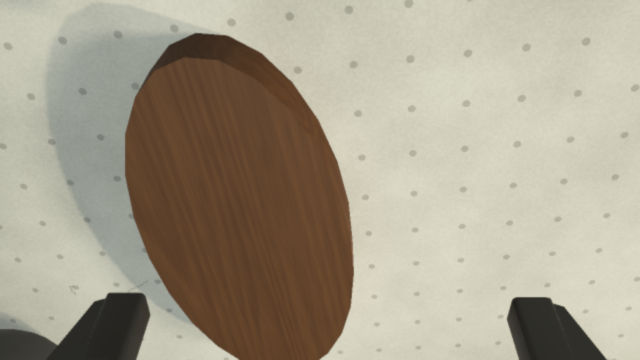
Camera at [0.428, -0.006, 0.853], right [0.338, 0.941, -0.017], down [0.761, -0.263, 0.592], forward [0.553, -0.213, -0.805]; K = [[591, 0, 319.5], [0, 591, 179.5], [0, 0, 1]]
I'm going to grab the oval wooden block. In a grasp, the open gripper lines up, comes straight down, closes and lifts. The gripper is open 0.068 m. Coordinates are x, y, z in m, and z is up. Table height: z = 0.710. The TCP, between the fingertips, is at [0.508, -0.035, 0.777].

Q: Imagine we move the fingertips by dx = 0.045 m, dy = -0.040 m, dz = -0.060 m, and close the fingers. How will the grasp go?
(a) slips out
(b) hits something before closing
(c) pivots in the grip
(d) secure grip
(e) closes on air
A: d
